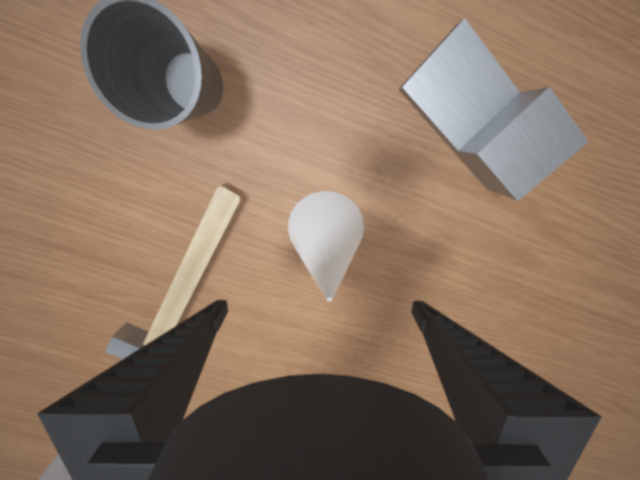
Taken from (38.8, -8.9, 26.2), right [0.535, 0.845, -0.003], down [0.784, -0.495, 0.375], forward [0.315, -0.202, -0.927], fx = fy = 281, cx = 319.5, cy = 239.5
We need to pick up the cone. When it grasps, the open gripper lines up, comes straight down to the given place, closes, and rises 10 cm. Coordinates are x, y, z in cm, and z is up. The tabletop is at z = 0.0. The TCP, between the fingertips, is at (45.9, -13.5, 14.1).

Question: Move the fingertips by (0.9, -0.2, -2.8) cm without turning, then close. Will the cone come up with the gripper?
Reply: Yes

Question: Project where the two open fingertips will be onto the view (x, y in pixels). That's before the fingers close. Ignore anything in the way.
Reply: (248, 290) and (401, 291)
